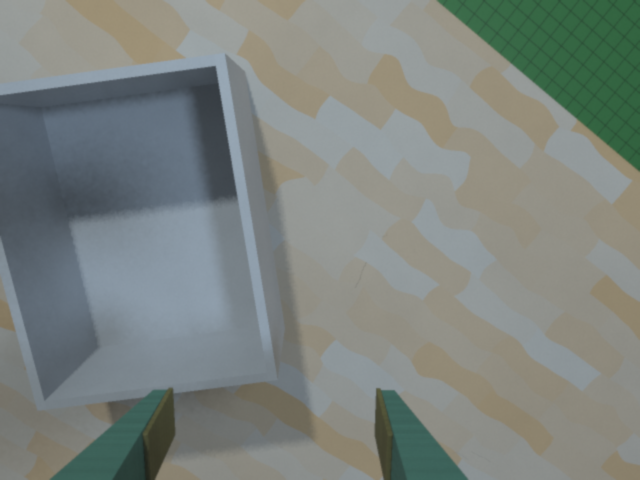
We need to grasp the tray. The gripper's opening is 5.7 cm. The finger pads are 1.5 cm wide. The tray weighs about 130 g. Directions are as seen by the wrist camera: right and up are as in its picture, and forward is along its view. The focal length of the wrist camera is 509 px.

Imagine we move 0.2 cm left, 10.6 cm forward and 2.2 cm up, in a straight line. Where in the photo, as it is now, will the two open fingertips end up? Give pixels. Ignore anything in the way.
[232, 293] and [348, 294]

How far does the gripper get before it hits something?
All the way

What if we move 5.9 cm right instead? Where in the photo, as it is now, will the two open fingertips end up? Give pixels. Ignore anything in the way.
[382, 410] and [581, 411]

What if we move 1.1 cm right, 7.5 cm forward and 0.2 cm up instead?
[249, 348] and [381, 349]
